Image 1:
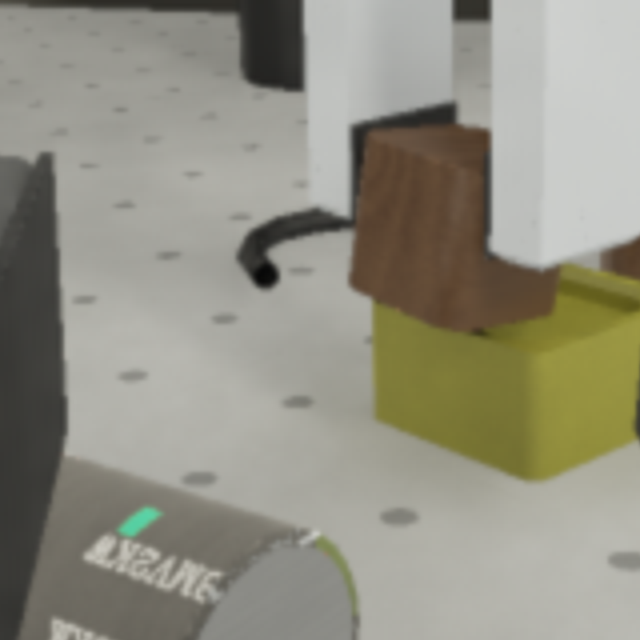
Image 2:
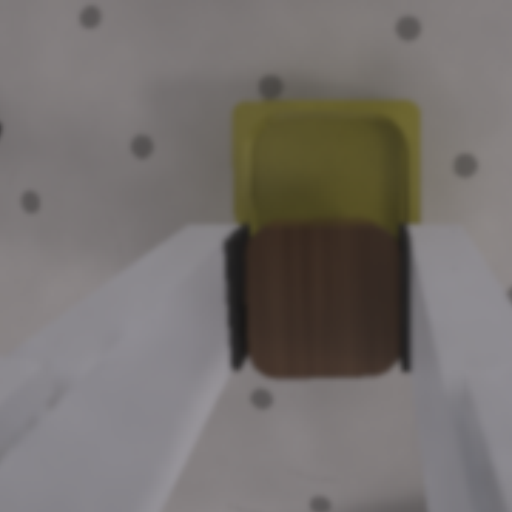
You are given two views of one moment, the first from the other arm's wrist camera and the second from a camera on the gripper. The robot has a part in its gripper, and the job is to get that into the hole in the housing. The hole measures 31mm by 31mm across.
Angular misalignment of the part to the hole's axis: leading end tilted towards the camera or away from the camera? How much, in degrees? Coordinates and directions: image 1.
1.3 degrees towards
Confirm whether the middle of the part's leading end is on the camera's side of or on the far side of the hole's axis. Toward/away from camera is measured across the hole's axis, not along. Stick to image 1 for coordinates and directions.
Camera's side
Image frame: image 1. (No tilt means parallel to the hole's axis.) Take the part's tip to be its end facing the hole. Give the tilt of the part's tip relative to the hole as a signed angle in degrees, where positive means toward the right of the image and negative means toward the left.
-8.6°
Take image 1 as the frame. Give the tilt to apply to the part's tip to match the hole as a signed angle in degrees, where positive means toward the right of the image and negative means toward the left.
+8.6°
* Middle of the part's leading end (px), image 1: (449,298)
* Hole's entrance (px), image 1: (528,298)
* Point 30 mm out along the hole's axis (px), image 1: (531,118)
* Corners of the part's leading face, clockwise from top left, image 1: (333,282), (449,265), (567,313), (450,335)
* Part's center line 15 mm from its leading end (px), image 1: (464,206)
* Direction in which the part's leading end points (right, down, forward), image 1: [-0.11, 0.93, 0.35]
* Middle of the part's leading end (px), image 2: (321,282)
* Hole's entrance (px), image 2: (326,194)
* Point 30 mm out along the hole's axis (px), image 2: (312,221)
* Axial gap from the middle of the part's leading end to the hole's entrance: 4 mm
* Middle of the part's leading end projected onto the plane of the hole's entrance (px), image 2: (323,277)
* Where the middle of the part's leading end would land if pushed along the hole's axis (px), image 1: (449,321)
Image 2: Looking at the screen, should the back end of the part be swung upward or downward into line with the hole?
downward
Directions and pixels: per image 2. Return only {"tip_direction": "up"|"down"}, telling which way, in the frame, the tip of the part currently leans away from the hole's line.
{"tip_direction": "down"}
